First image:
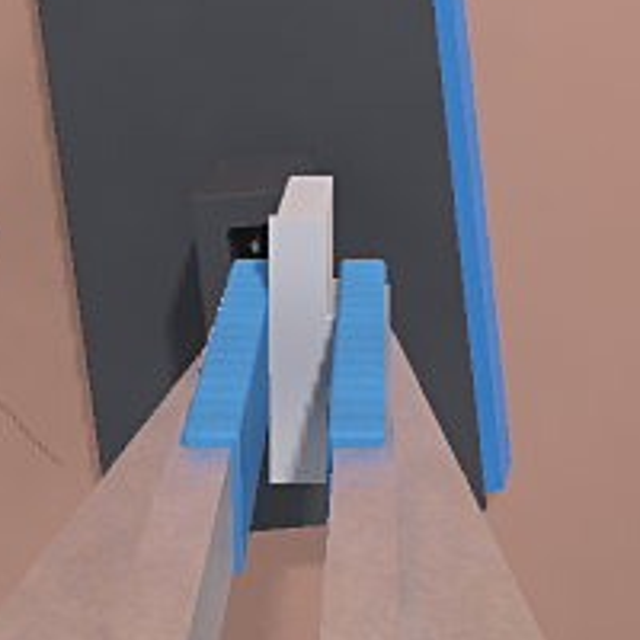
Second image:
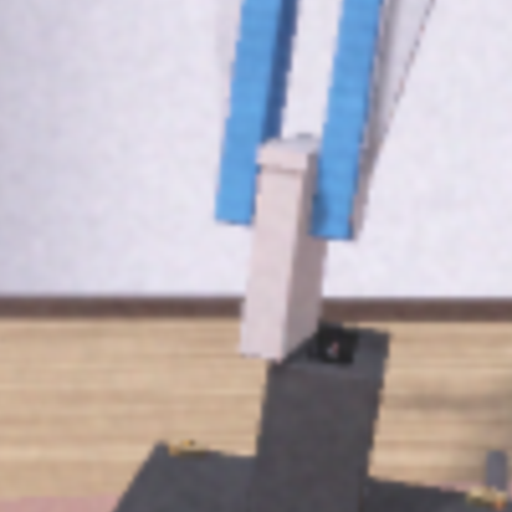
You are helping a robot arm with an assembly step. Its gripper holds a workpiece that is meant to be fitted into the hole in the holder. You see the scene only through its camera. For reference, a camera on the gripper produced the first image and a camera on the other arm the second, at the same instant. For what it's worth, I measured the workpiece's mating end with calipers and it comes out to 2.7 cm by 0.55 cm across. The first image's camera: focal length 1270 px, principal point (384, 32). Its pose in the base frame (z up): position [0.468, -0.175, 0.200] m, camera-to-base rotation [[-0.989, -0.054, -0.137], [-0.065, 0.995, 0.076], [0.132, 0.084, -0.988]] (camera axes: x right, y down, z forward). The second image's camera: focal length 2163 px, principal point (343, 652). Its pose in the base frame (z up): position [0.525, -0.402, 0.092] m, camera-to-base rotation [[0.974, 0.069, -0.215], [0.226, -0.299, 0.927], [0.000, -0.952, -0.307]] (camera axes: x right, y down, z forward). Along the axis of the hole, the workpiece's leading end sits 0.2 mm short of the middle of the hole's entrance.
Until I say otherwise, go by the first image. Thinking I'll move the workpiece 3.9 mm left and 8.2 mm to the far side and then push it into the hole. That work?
Not yet. Twist the workpiece 6.2 degrees counterclockwise, as seen from its tail end. Then make that move, and push it straight in.
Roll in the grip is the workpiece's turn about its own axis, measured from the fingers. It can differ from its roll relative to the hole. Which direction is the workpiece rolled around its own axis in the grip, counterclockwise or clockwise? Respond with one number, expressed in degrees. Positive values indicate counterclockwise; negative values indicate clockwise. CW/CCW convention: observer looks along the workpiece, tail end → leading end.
0.0
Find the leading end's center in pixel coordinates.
(311, 281)
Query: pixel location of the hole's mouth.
(263, 332)
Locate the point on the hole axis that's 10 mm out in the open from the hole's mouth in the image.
(253, 360)
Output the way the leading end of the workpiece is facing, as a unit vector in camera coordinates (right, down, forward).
[0.00, -0.10, 0.99]
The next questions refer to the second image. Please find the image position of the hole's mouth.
(333, 344)
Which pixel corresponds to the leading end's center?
(279, 342)
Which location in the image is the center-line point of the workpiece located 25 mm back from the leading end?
(303, 147)
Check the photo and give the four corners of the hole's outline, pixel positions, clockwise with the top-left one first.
(318, 324), (360, 331), (350, 367), (303, 359)
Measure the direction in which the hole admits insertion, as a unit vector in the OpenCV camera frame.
[-0.15, 0.94, 0.31]
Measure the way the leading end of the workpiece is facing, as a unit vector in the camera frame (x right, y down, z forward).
[-0.13, 0.94, 0.31]
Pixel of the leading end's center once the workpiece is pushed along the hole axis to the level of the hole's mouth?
(278, 344)
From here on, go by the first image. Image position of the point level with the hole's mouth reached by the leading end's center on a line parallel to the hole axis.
(311, 280)
